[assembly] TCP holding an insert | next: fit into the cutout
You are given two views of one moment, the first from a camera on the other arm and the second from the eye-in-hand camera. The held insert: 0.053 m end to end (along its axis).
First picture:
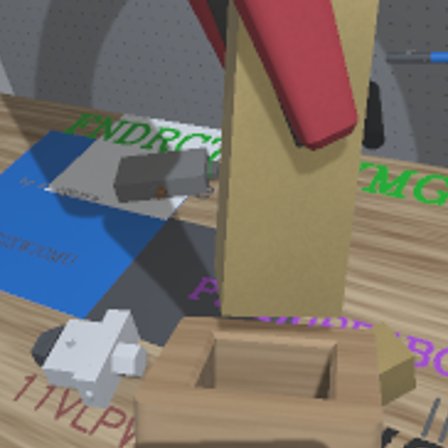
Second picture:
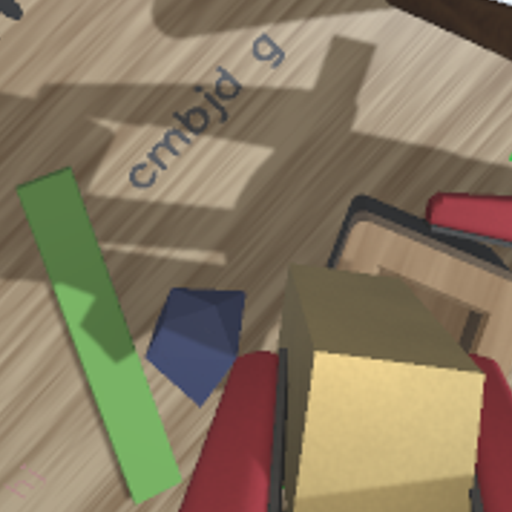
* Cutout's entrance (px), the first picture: (267, 361)
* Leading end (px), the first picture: (273, 290)
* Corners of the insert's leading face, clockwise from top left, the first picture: (214, 265), (318, 268), (341, 317), (221, 316)
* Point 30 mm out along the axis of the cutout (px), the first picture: (273, 178)
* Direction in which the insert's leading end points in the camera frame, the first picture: [-0.05, 0.94, 0.32]
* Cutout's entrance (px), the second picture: (411, 347)
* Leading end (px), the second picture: (337, 329)
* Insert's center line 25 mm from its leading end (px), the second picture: (356, 375)
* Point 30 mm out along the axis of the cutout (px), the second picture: (425, 407)
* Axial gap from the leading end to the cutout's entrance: 7.4 mm
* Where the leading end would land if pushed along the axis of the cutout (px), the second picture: (337, 318)
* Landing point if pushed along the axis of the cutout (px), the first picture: (272, 329)

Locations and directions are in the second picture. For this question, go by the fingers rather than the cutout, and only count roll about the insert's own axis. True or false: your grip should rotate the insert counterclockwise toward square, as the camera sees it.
True

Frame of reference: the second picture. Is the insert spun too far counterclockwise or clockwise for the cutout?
Counterclockwise

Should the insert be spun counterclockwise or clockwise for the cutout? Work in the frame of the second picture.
Clockwise

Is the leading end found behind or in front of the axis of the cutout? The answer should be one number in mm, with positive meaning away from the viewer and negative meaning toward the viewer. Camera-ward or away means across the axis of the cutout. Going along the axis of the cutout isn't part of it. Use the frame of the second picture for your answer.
-6.0

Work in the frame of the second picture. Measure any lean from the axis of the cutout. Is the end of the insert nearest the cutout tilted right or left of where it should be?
left

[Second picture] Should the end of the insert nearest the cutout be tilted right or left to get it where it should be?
right

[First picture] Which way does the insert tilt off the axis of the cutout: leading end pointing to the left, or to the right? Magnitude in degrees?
2.6° left

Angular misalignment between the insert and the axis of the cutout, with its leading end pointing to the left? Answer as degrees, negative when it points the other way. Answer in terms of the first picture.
2.6

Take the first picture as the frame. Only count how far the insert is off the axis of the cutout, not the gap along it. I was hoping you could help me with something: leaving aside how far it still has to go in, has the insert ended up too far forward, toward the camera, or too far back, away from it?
back

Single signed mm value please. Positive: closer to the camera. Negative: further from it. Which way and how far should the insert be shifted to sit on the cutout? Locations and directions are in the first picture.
14.2
